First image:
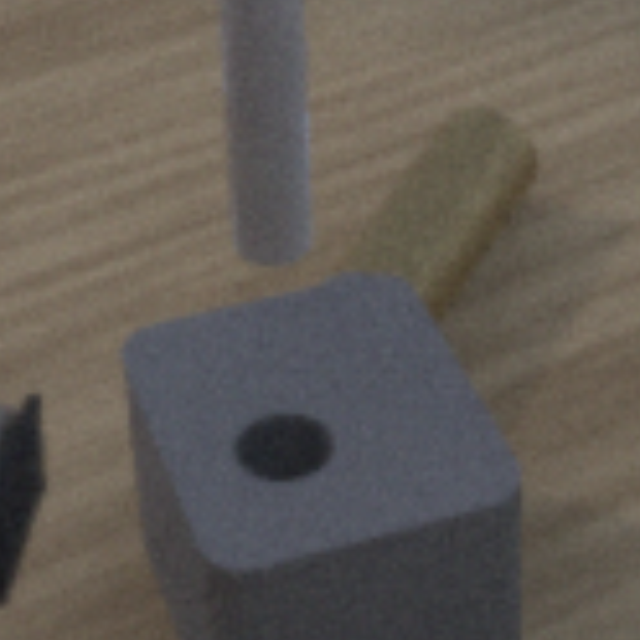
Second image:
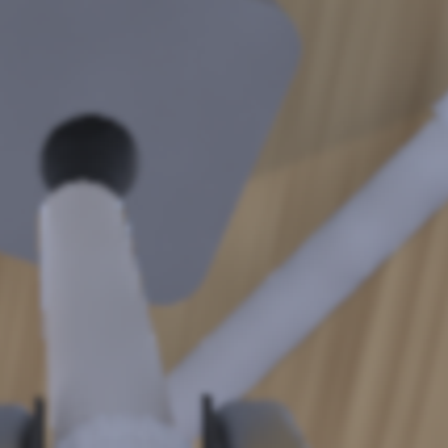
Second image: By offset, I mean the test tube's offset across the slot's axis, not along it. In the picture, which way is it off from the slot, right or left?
left
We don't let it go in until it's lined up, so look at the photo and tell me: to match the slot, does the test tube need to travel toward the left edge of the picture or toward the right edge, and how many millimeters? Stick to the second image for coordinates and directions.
Toward the right edge, 2.3 mm
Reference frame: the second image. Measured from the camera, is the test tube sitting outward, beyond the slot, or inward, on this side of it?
Inward
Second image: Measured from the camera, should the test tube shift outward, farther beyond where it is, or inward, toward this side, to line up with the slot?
Outward
